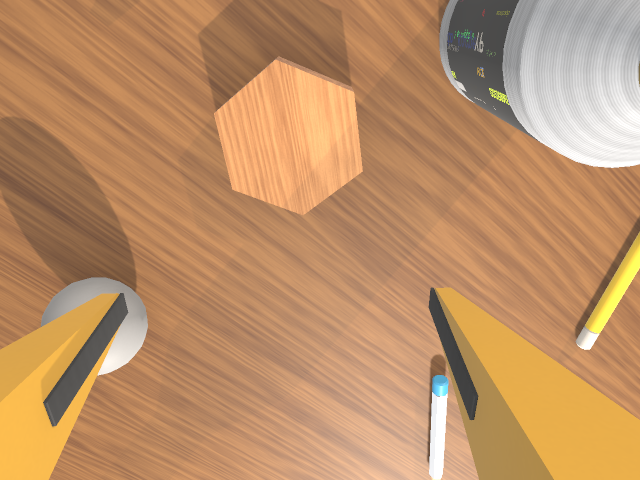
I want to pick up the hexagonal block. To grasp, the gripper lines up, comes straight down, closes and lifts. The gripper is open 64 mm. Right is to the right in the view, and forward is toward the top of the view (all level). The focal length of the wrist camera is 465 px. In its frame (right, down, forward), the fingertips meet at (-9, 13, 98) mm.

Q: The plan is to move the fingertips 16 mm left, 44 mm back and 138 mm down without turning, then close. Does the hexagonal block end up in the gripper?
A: No

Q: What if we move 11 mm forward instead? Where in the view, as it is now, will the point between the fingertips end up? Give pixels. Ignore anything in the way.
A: (275, 255)

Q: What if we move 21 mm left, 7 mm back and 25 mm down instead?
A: (205, 271)

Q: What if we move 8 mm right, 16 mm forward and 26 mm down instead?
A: (316, 186)

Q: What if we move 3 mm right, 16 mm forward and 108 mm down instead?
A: (306, 116)

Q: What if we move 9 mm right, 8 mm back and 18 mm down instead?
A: (321, 287)

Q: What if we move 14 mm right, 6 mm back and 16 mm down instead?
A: (339, 284)

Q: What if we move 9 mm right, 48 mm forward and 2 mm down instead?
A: (319, 57)

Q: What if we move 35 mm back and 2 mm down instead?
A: (283, 415)
